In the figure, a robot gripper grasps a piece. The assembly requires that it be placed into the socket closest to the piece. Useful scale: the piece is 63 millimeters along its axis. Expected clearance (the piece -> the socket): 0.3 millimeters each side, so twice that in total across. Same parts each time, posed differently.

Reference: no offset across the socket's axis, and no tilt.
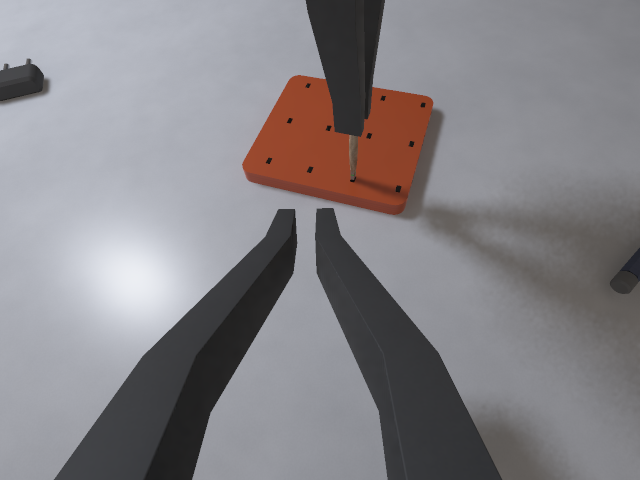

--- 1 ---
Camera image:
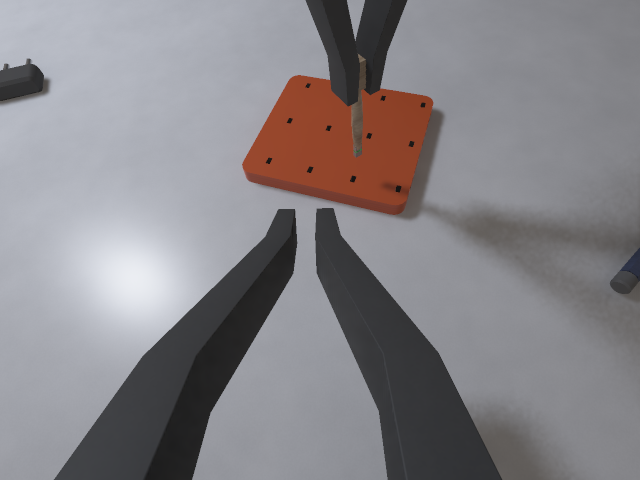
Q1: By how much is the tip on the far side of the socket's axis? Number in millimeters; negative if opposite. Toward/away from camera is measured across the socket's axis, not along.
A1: +2.2

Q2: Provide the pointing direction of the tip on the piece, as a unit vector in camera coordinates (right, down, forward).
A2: [0.09, 0.53, 0.84]

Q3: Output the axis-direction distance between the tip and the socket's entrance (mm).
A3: 19.8

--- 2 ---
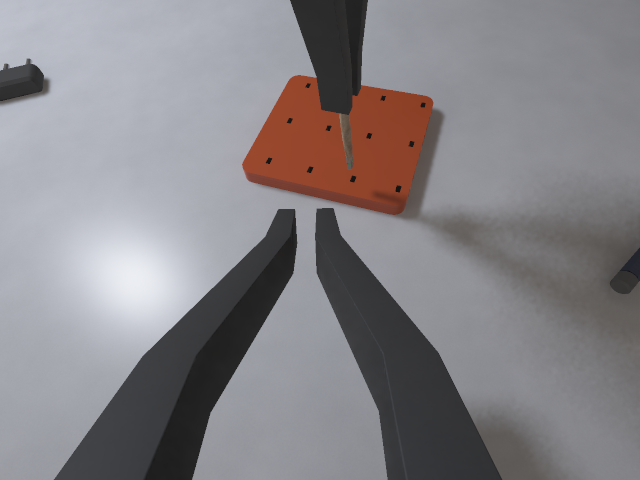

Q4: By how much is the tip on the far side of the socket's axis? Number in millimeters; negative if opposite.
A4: -5.6

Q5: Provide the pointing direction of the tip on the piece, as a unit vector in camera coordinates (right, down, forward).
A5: [0.15, 0.60, 0.78]

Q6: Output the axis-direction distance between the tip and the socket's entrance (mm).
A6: 17.9

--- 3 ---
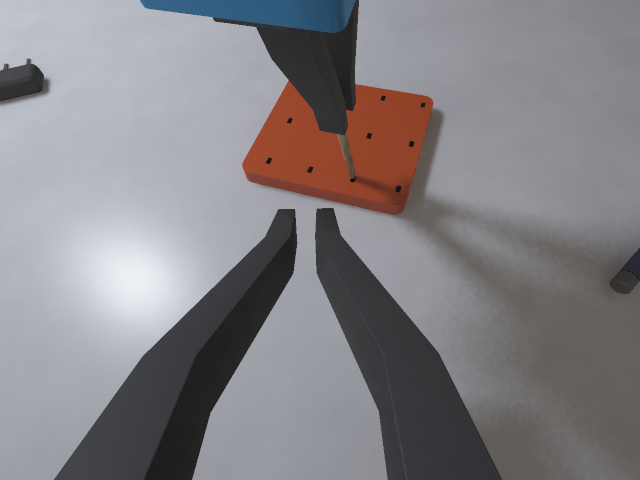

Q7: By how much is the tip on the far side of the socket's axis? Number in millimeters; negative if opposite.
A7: +1.2

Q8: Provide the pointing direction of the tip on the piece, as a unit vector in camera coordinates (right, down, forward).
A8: [0.25, 0.55, 0.80]

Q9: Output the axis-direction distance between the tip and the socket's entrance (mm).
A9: 1.7
